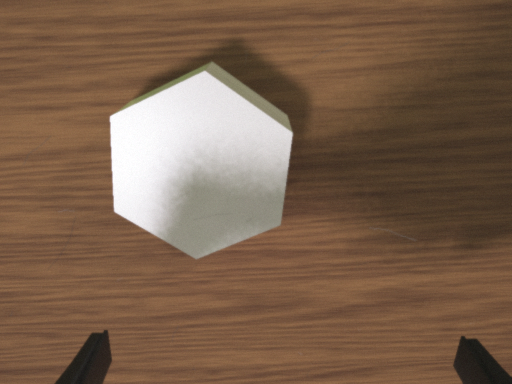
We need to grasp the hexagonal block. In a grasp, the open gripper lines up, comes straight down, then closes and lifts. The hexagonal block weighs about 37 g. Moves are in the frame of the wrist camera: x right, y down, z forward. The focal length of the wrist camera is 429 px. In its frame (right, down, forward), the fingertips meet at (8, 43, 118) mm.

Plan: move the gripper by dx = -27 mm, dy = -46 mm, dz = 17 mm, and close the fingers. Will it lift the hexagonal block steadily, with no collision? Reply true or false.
true
